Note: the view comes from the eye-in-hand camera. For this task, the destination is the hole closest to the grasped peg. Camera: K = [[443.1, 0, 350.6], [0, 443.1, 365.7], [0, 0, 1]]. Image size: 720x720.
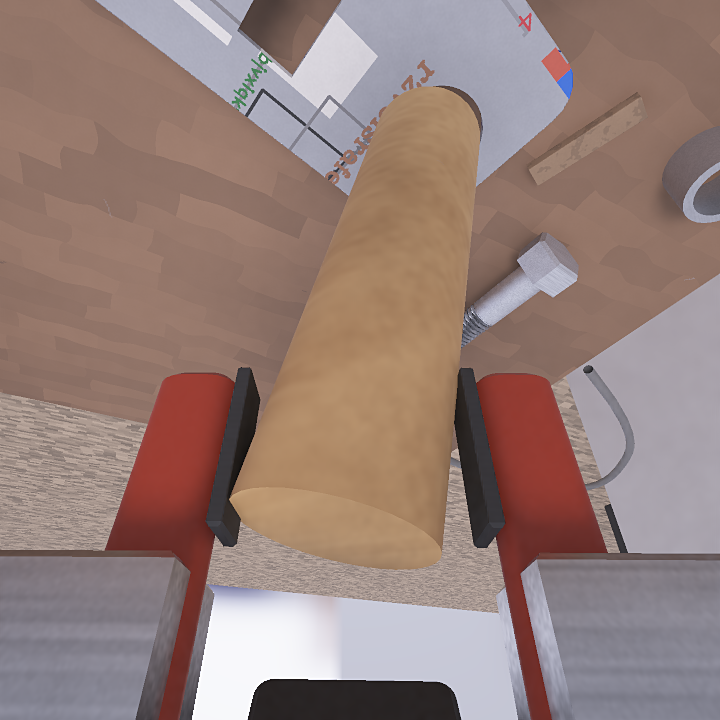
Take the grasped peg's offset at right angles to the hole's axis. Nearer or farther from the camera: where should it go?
farther
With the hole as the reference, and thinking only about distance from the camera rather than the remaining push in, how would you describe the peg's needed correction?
Further from the camera
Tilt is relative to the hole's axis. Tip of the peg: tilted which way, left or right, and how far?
11° to the right
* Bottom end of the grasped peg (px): [426, 143]
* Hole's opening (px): [434, 137]
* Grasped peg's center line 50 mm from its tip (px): [399, 253]
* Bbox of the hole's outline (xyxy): [387, 85, 482, 181]
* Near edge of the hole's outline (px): [424, 88]
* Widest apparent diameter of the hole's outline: 102 px
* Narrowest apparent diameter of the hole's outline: 88 px
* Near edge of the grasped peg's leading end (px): [414, 88]
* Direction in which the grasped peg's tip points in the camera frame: [0.22, -0.78, 0.59]
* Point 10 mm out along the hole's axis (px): [437, 153]
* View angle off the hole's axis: 27 deg
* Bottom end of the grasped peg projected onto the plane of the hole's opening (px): [420, 117]
